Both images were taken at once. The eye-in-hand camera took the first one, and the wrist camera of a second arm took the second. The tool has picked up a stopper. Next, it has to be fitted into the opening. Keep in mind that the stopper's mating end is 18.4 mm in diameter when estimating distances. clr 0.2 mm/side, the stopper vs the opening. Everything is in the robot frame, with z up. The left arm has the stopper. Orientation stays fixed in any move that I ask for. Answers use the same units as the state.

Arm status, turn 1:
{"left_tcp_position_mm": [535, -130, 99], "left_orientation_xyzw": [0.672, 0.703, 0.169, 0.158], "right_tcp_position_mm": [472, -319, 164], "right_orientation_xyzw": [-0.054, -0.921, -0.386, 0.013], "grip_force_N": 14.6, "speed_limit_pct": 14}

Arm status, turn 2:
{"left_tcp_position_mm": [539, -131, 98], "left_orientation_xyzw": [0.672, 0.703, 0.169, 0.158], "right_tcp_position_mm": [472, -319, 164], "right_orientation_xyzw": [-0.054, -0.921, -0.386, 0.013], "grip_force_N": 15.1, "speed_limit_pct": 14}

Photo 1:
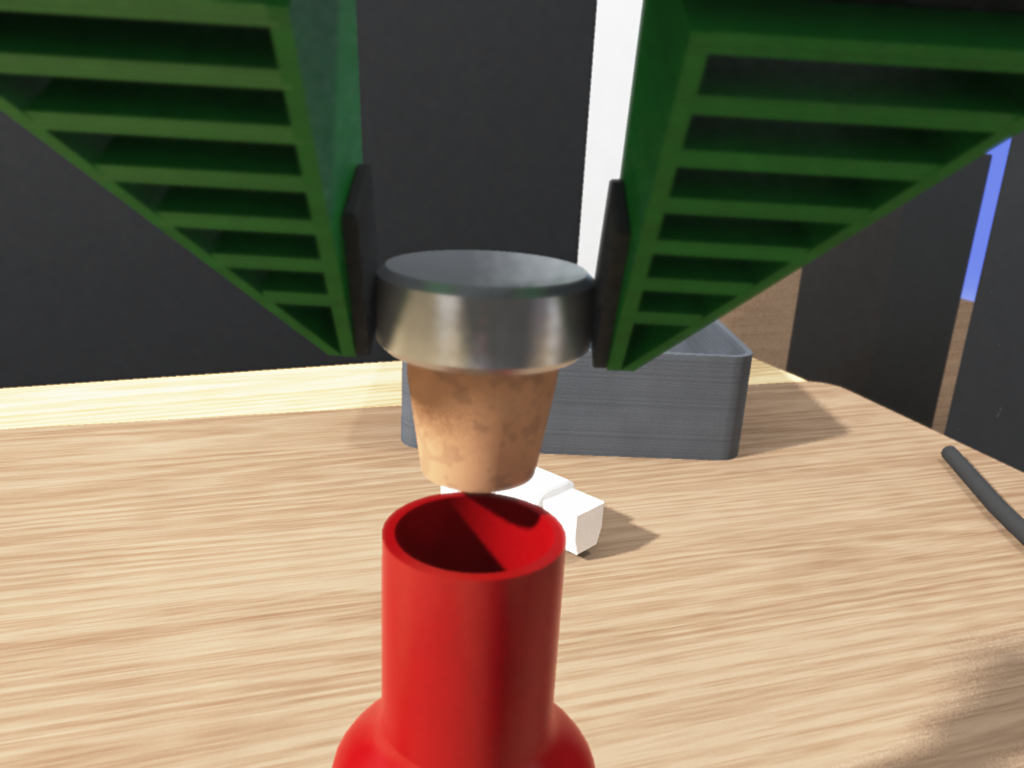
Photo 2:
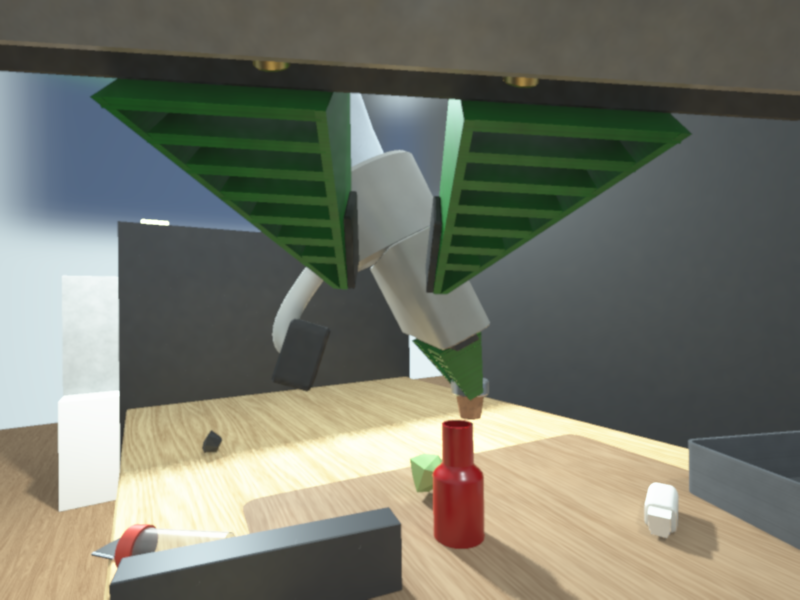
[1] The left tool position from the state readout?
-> [539, -131, 98]
